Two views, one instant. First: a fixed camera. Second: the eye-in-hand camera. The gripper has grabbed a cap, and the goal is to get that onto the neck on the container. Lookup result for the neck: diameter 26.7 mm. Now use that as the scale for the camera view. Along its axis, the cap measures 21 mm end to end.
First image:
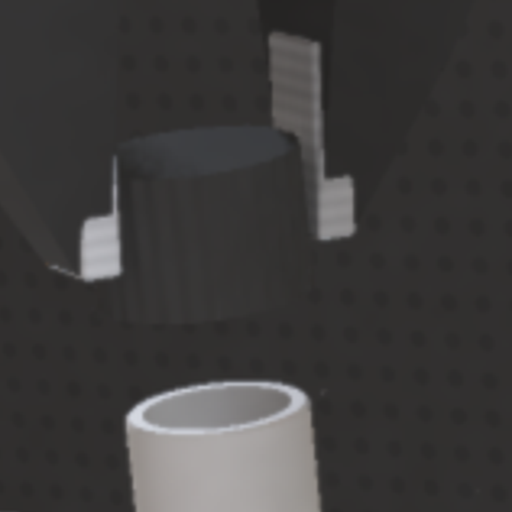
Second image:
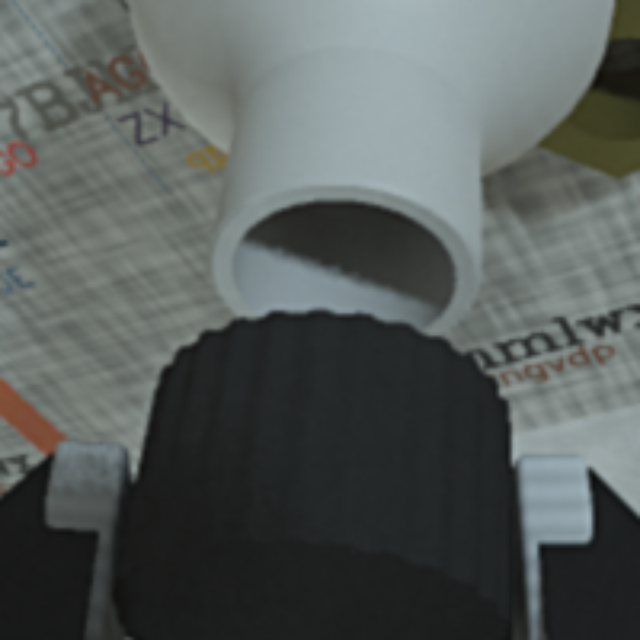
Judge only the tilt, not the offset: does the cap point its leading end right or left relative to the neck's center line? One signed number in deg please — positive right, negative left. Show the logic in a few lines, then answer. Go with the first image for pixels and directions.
Leading end at [205, 294]
20 mm back along its center line: [190, 157]
If it were straight, that would be at [191, 157]
The difference has a component of 0.9 px left
At about 7.05 px/mm, that's 0.9 / 7.05 = 0.1 mm
Its back end leans asin(0.1 / 20) = 0° that way
Final answer: 0
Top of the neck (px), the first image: [217, 407]
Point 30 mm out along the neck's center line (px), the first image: [195, 205]
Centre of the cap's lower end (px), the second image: [331, 422]
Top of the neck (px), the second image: [343, 278]
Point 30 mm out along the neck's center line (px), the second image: [316, 551]
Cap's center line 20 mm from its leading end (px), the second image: [310, 626]
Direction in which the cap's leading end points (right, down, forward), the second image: [0.09, -0.63, 0.77]
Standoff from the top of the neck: 16.9 mm
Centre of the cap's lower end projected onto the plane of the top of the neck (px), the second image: [345, 278]
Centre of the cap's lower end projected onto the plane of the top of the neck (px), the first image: [217, 407]
